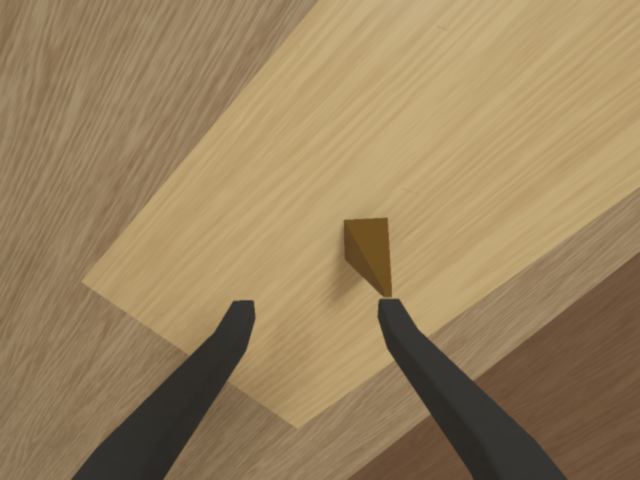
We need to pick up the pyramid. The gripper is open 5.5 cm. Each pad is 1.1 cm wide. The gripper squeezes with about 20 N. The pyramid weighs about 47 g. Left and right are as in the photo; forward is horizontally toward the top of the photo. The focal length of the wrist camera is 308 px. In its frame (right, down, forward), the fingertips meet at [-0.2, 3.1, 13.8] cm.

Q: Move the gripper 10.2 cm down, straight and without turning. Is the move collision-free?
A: Yes.

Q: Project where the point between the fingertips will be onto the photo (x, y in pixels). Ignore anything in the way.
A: [315, 229]

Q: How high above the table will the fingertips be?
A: 3.8 cm
